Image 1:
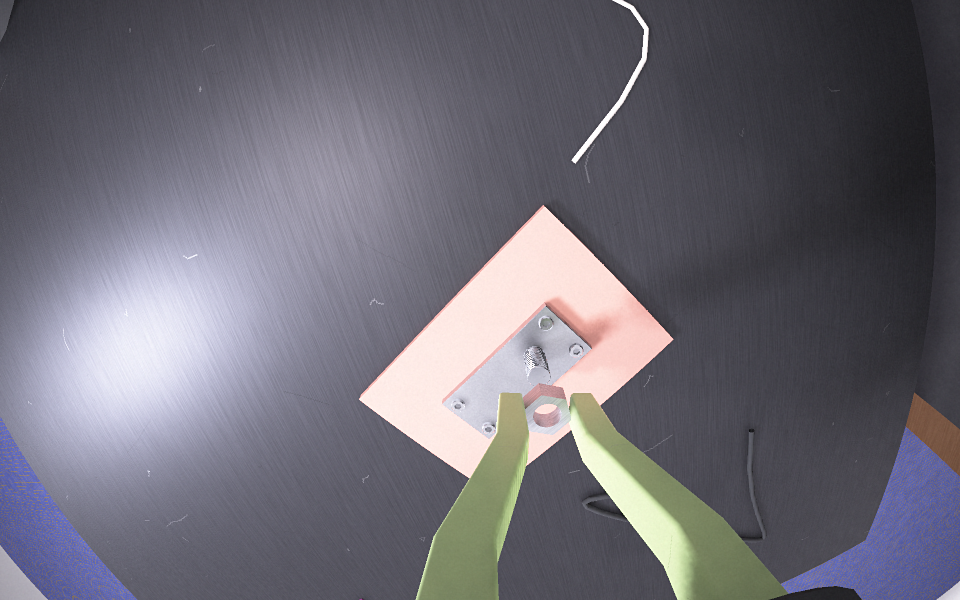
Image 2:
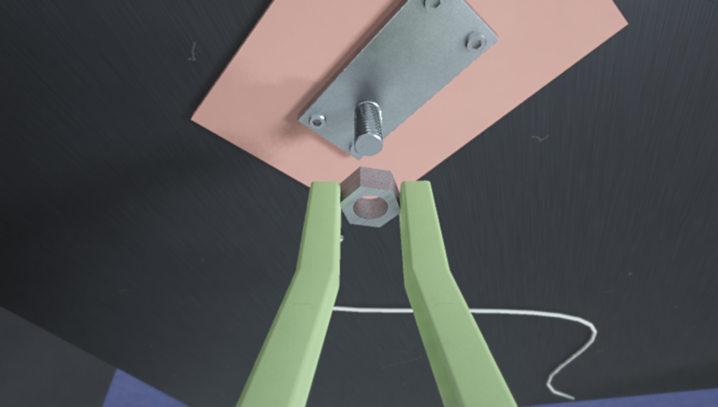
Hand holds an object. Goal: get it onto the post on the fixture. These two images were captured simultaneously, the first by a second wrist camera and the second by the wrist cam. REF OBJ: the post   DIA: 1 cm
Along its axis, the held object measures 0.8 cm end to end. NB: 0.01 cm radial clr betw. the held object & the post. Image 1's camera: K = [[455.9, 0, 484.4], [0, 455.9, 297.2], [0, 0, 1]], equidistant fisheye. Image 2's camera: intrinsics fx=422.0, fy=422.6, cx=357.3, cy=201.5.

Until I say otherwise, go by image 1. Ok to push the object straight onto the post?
Yes. It's lined up and straight, so guide it straight on.
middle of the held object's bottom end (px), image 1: (544, 402)
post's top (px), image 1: (539, 377)
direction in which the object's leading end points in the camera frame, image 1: [0.00, -0.35, 0.94]
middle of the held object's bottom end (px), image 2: (369, 187)
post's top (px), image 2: (368, 145)
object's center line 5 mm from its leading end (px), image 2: (370, 199)
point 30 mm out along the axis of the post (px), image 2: (370, 213)
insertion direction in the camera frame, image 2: [0.00, -0.74, 0.68]
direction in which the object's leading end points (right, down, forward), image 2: [0.00, -0.73, 0.68]
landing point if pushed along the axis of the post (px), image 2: (368, 145)
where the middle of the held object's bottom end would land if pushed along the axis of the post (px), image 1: (539, 377)
